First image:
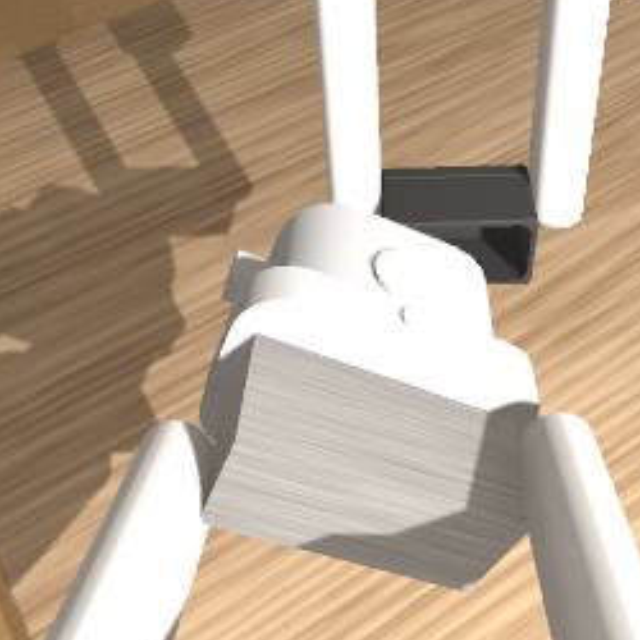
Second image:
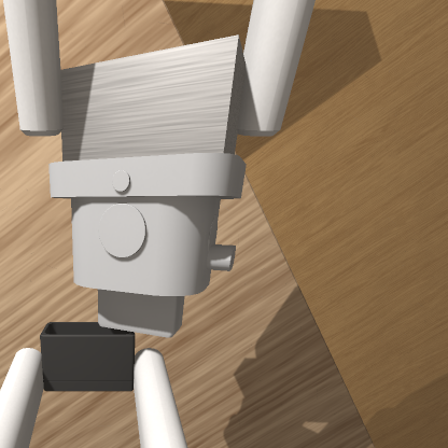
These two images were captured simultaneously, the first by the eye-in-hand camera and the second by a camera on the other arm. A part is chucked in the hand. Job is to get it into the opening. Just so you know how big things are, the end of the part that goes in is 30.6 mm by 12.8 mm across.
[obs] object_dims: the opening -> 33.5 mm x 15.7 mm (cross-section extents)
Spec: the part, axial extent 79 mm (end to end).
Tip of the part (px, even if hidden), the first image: (373, 248)
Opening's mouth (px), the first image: (458, 255)
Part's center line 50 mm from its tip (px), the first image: (368, 399)
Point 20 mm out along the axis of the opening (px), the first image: (463, 311)
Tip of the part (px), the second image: (139, 327)
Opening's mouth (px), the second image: (88, 328)
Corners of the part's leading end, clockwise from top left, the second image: (98, 326), (111, 317), (180, 328), (171, 338)
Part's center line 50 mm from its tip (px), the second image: (146, 182)
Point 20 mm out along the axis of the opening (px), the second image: (87, 277)
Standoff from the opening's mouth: 1.6 mm
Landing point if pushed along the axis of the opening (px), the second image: (138, 331)
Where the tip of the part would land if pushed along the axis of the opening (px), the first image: (373, 244)

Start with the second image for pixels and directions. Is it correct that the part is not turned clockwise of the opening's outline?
No

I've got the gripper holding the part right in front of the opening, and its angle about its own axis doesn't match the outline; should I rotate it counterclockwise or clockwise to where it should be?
Rotate it 26.2° counterclockwise.

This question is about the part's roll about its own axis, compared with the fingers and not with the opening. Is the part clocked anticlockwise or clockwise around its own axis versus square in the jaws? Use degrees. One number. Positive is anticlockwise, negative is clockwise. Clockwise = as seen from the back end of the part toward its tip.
-26.2

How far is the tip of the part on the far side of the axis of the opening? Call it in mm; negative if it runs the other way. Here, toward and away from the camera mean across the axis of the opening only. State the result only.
-3.3

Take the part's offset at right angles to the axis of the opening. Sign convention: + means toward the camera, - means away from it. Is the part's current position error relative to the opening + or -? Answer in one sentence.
The error is +.

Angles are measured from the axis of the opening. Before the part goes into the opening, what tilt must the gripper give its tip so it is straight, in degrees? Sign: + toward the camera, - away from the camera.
+2.8°

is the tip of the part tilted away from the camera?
yes
